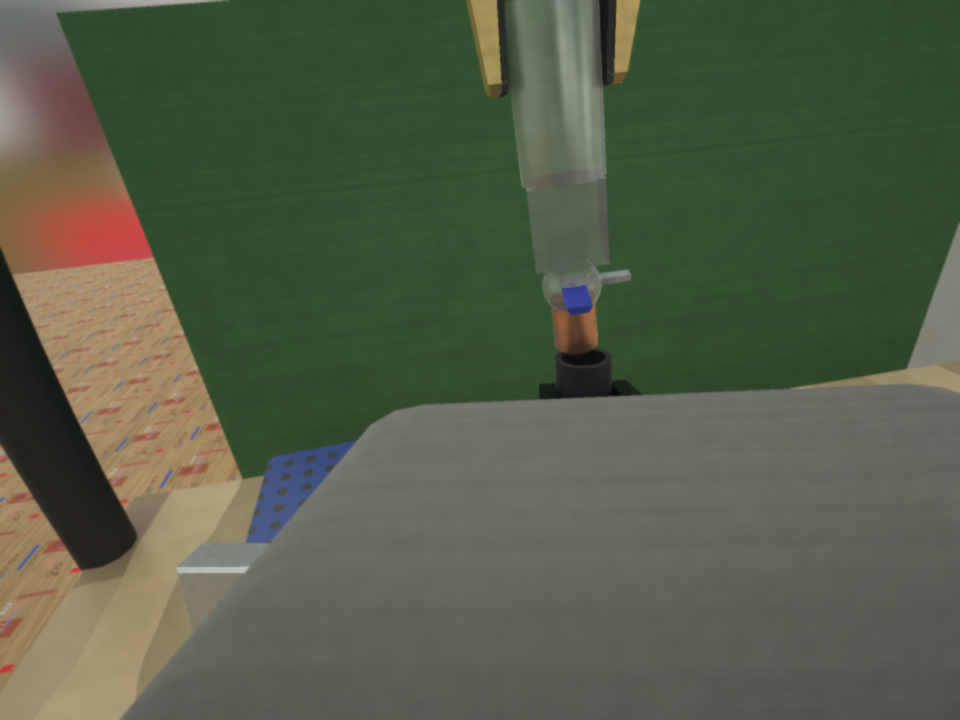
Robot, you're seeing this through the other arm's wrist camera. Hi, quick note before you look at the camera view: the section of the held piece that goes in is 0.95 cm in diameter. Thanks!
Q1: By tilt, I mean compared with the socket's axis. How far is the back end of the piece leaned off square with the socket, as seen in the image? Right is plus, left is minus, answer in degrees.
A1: -3.2°
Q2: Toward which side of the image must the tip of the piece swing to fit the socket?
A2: Left
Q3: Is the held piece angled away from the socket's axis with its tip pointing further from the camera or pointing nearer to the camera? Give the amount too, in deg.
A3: 7.7 degrees further
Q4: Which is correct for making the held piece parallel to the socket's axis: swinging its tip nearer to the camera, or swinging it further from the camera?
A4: Nearer
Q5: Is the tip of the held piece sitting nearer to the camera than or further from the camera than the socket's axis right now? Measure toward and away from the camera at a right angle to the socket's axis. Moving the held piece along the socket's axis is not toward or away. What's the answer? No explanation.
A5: Further
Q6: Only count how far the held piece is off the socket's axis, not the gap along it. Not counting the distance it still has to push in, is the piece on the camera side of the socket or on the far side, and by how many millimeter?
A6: On the far side, 2.9 mm.
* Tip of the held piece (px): (576, 344)
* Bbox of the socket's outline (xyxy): [560, 349, 605, 365]
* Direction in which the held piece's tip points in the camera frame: [0.16, 0.86, 0.48]
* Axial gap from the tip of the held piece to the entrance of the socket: 1.9 mm
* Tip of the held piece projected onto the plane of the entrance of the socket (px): (576, 352)
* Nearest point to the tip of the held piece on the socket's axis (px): (582, 349)
